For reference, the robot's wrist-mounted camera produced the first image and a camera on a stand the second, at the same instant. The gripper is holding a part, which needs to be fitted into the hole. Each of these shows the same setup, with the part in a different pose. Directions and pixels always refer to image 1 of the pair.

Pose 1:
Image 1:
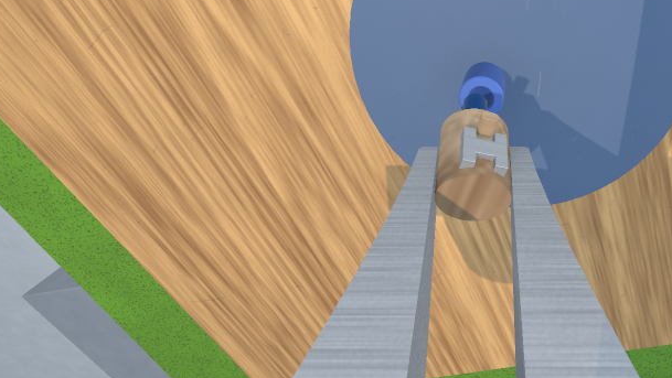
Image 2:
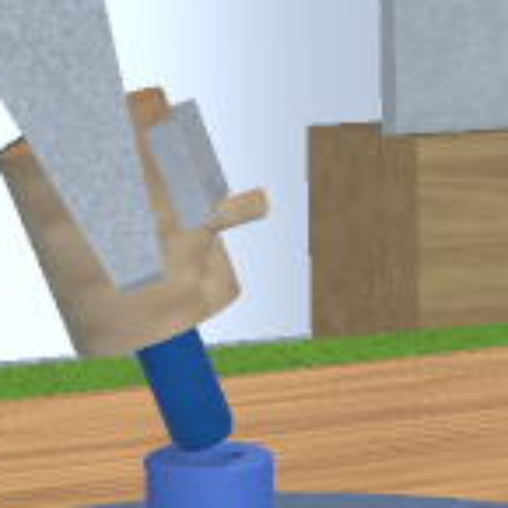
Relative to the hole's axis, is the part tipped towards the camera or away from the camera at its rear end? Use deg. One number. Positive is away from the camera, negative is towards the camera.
18
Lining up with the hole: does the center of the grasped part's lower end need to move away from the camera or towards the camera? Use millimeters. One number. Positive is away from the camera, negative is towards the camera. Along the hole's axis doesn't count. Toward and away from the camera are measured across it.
-0.4
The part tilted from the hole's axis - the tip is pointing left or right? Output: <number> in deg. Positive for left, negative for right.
9

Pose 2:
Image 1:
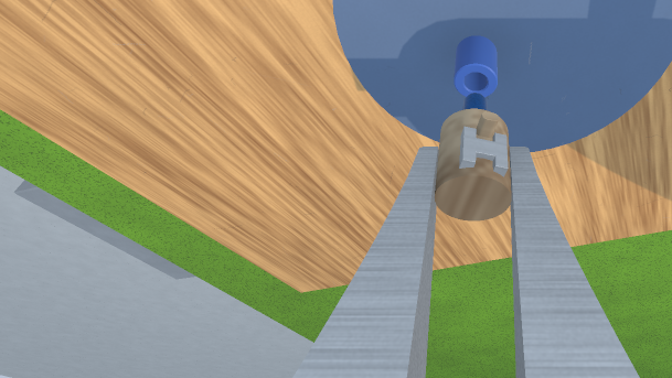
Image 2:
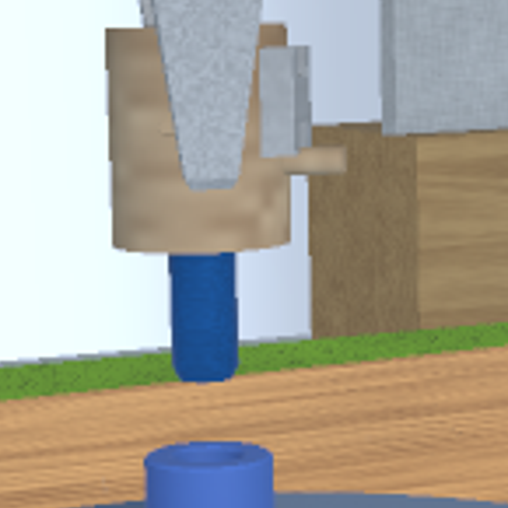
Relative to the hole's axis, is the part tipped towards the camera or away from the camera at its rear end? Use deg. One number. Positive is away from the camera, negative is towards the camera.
0
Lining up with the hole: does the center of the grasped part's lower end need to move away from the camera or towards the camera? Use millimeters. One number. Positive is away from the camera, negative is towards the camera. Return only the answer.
0.0
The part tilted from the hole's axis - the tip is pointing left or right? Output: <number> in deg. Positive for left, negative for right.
0
